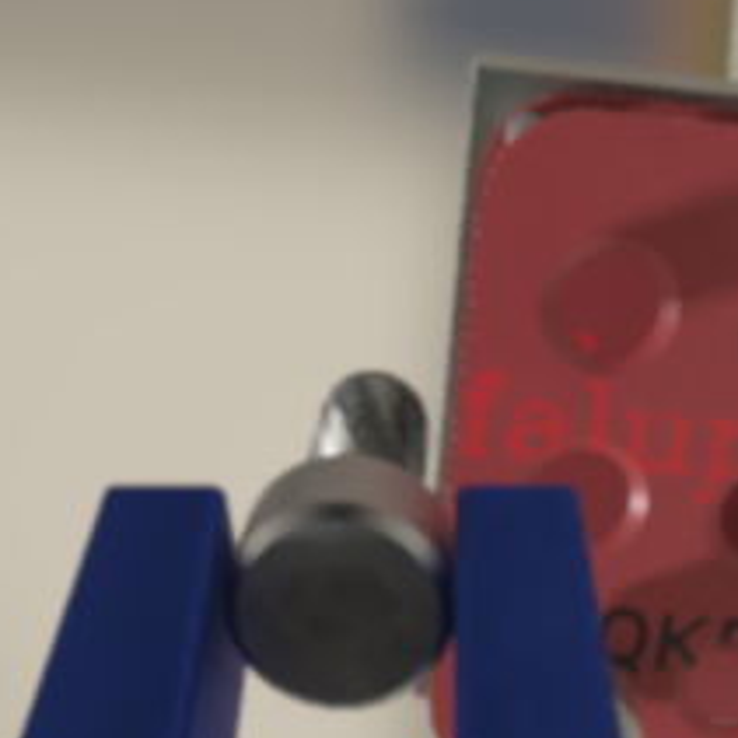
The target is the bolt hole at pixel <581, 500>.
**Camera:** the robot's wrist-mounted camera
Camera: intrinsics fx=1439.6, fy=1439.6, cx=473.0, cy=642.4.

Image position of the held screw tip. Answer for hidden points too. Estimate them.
(375, 421)
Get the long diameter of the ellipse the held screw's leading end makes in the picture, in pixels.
106 px
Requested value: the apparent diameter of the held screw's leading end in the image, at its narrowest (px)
100 px
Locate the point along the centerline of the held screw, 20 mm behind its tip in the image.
(362, 488)
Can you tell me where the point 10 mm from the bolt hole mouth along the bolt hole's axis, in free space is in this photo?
(587, 528)
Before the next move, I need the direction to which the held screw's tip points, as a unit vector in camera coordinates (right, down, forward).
[0.00, -0.46, 0.89]
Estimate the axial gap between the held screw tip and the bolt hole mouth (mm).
22.2 mm
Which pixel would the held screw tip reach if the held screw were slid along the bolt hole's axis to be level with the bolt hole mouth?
(386, 368)
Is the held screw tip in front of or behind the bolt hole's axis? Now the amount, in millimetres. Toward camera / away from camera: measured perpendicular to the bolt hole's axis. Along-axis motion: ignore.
in front, 17.9 mm
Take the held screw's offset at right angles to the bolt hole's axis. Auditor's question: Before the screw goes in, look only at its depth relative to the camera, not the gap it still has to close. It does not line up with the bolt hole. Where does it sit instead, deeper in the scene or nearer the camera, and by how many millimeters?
Nearer the camera, 17.9 mm
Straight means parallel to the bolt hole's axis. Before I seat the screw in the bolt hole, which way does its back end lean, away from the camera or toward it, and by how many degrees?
Away from the camera, by 2.1 degrees.
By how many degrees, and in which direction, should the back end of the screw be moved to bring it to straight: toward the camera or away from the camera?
2.1°, toward the camera
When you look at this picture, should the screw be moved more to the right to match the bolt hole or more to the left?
right
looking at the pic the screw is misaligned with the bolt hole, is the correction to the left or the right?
to the right
